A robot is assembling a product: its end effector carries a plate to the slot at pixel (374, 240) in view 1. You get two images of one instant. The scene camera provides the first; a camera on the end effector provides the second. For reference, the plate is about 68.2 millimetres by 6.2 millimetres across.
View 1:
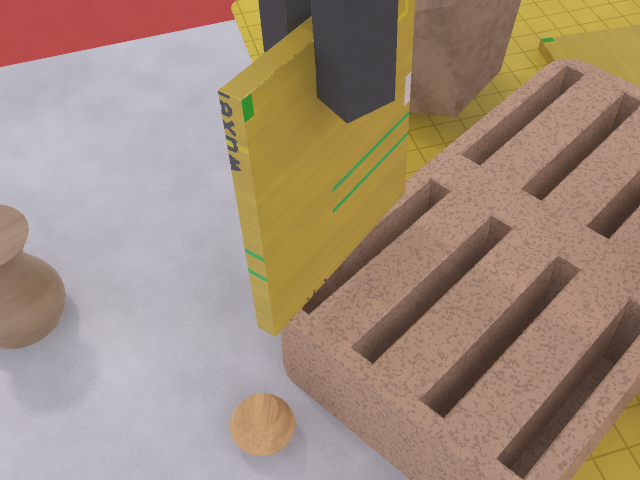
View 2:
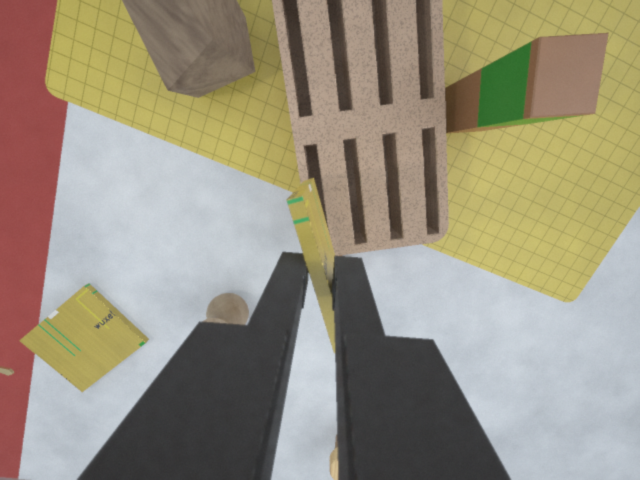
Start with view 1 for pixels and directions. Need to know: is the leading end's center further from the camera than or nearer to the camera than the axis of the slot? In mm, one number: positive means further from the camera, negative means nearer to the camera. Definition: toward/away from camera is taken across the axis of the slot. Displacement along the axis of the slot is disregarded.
-15.4

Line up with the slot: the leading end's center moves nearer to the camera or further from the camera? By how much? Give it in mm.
15.4 mm further

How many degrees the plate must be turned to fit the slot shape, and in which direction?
8° clockwise

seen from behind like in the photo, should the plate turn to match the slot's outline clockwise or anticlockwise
clockwise

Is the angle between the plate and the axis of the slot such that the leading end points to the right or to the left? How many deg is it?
2° right

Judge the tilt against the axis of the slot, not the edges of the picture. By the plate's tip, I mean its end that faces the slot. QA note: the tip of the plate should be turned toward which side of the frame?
Left

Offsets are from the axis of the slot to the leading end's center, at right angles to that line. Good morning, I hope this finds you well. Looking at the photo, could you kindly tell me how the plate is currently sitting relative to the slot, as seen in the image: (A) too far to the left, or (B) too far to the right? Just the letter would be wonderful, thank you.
A

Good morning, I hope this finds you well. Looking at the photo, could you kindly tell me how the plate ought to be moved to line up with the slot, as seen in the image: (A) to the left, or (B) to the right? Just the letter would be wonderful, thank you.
B

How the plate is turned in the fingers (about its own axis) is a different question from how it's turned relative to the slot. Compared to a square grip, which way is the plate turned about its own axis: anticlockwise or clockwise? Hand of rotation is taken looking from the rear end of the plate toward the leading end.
anticlockwise
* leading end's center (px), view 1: (336,255)
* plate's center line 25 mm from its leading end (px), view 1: (334,196)
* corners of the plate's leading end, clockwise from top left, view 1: (388,185), (404,192), (275,337), (257,327)
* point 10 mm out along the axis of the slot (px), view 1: (375,219)
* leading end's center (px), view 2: (323,230)
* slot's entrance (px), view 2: (317,199)
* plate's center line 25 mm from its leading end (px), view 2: (322,240)
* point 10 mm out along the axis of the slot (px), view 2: (317,201)
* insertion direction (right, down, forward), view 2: [-0.02, -0.27, 0.96]
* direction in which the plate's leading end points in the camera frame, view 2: [0.02, -0.28, 0.96]
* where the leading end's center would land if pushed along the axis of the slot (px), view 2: (323,226)
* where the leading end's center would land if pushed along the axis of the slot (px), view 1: (336,276)
